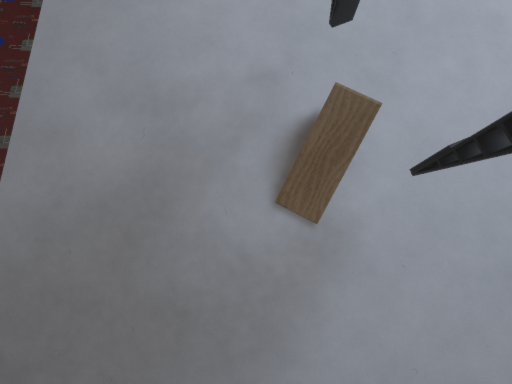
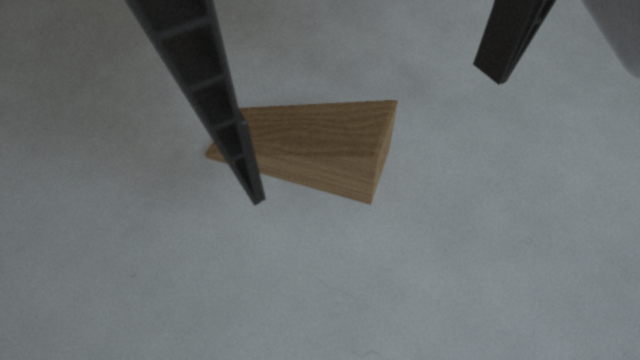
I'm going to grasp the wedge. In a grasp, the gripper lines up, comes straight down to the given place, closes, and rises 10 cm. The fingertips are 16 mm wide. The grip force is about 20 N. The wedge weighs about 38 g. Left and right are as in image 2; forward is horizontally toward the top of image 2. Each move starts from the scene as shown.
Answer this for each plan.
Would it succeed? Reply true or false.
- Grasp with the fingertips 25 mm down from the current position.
false
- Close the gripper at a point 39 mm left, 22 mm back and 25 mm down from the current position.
false
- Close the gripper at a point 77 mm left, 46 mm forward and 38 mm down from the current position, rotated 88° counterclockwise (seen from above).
false
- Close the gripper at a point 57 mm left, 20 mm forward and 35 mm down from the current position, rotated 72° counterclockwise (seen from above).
false
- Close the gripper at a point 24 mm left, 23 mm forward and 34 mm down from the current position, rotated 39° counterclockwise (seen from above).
true
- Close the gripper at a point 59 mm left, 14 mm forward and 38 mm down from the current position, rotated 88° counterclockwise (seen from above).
false
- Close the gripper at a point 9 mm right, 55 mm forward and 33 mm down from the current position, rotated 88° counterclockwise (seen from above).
false
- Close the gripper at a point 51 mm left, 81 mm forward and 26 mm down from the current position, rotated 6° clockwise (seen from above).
false
